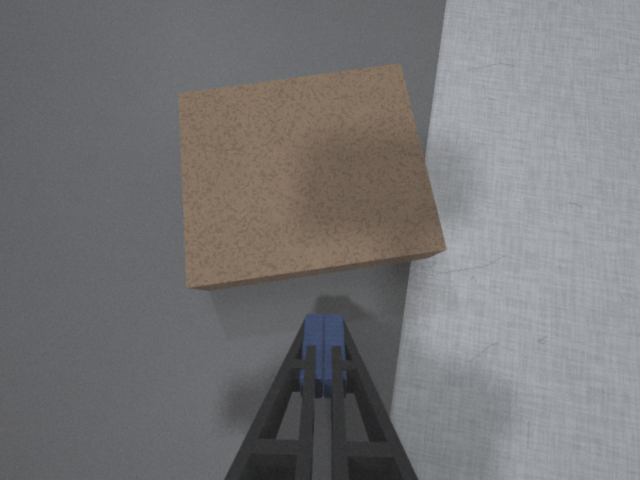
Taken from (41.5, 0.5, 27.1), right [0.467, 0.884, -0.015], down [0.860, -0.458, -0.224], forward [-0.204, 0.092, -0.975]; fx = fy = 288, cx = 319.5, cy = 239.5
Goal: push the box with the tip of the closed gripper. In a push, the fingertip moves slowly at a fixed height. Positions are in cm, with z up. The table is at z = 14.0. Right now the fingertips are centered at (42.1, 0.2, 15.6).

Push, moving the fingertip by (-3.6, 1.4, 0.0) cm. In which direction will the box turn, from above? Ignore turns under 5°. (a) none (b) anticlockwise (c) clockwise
a

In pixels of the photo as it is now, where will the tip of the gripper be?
(311, 227)

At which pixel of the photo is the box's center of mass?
(304, 176)
